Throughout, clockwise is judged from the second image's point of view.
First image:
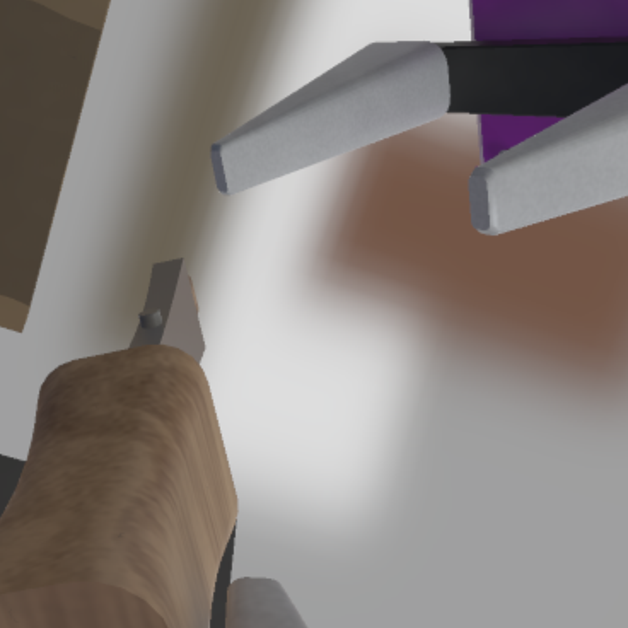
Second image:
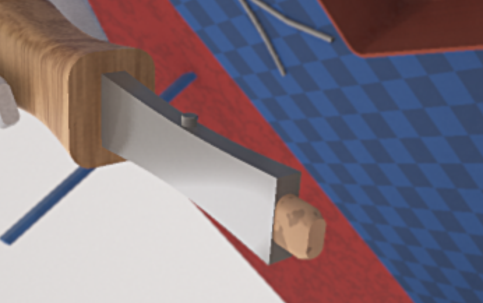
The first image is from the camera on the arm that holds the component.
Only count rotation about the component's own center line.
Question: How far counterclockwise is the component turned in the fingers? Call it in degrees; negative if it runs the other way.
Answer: -15
